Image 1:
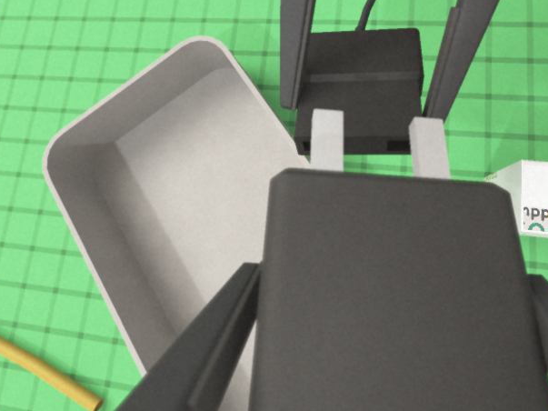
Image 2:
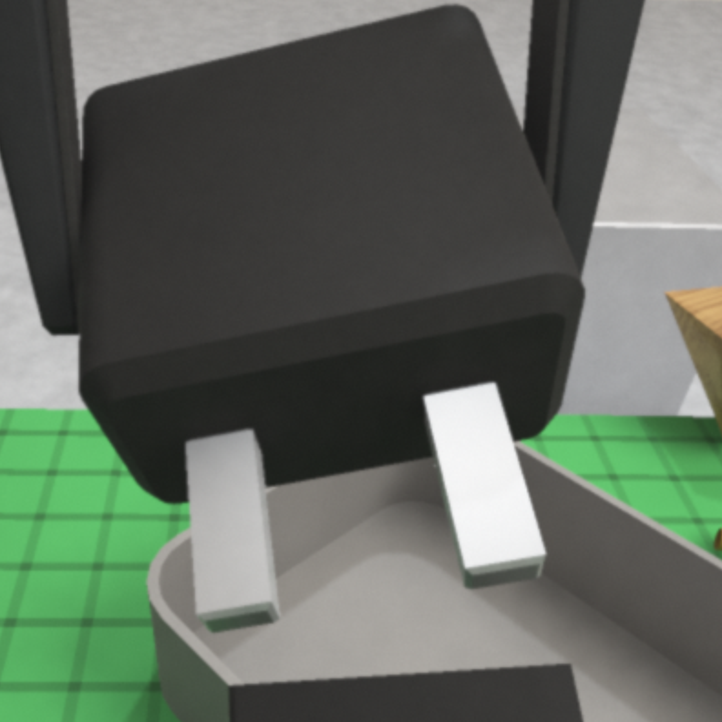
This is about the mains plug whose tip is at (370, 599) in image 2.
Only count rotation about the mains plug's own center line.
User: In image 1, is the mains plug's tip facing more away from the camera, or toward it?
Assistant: Away
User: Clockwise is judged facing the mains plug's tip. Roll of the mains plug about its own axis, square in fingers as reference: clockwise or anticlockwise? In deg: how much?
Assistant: 12.8° anticlockwise
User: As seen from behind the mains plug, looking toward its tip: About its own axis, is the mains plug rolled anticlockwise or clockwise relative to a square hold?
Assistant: Clockwise
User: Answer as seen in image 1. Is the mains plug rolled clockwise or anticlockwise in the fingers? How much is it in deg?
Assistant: 12.8° clockwise
